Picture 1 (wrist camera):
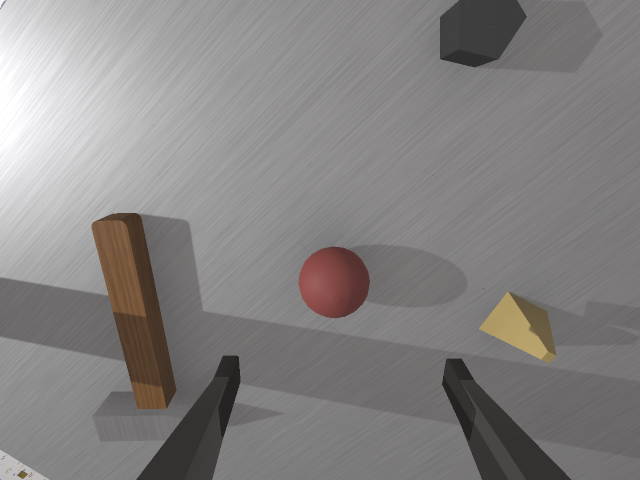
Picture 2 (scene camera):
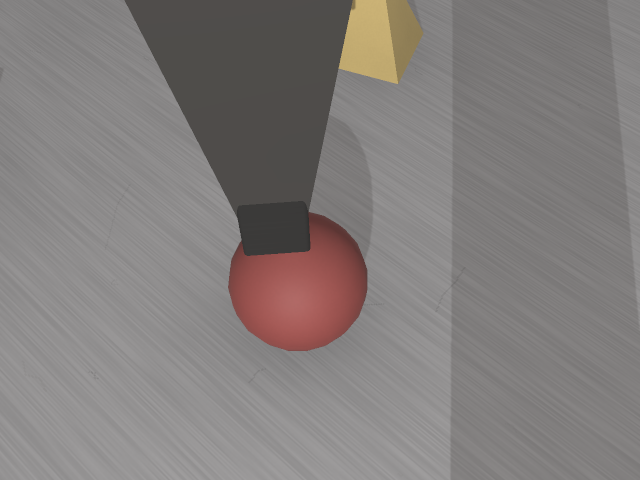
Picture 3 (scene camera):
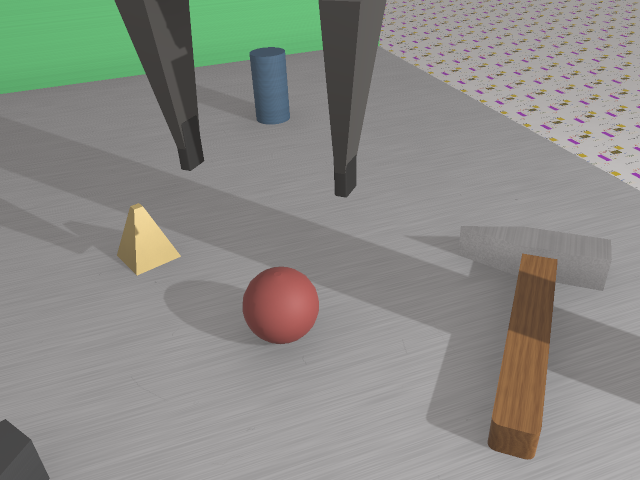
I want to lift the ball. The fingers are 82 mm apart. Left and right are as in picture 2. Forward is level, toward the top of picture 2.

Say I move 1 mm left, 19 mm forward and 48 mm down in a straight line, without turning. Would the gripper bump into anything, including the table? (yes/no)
no
